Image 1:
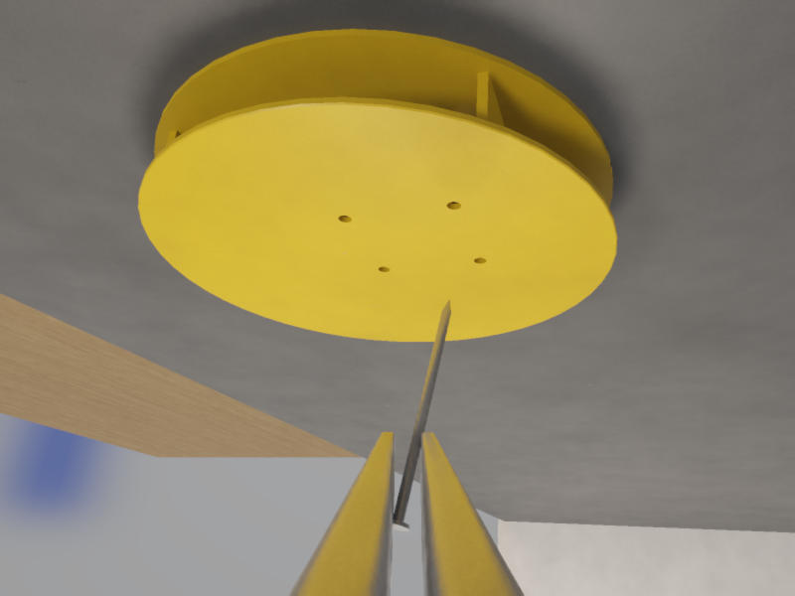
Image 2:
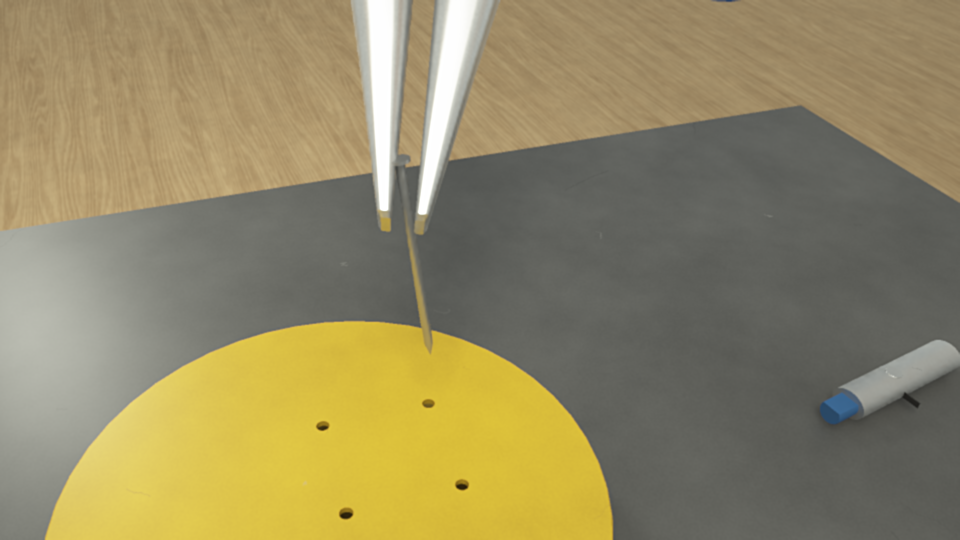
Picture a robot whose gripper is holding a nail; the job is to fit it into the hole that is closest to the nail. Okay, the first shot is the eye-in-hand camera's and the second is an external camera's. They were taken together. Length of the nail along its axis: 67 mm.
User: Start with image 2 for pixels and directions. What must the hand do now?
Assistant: Tilt the nail's rear end 8.9 degrees right and 7.6 degrees to the near side, pivoting on its tip. Shift the nail 6.6 mm to the far side. Then slide it straight in.

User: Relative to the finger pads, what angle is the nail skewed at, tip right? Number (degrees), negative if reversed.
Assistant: 12.6
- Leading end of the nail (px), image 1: (449, 300)
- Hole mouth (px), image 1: (453, 205)
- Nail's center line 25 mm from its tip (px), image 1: (432, 374)
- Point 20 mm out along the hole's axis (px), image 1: (451, 263)
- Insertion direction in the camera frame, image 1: [0.08, -0.91, 0.41]
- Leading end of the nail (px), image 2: (430, 354)
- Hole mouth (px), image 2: (428, 403)
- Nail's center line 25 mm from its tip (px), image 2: (419, 287)
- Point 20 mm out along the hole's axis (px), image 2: (429, 361)
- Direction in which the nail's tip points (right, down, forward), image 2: [0.10, 0.87, 0.49]
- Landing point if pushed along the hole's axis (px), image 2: (428, 417)
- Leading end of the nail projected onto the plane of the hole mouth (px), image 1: (453, 217)

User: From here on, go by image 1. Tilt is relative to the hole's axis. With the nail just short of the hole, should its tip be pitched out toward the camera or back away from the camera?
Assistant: Out toward the camera

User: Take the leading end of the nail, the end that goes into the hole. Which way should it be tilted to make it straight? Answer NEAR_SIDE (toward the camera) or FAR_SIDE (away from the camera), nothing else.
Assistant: NEAR_SIDE

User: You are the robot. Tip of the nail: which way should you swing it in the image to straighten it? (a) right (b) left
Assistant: b
